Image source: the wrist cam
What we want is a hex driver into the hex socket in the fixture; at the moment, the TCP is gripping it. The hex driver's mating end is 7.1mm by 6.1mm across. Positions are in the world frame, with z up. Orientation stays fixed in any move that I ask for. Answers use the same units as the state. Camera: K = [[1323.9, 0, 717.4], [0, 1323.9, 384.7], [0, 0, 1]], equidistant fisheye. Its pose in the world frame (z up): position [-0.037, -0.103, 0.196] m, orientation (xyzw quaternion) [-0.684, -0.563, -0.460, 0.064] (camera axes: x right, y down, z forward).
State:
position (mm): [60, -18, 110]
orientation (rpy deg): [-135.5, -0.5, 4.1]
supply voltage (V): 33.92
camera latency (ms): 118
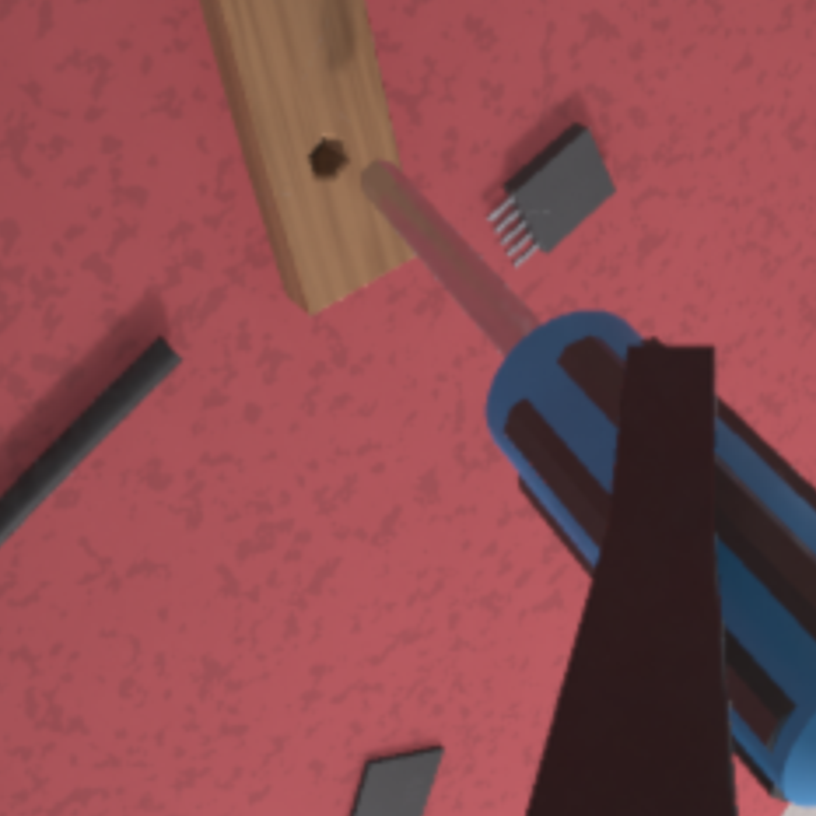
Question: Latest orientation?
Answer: [-135.5, -0.5, 4.1]

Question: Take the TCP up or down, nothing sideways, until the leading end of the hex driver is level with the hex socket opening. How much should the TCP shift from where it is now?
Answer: [0, 0, -11]
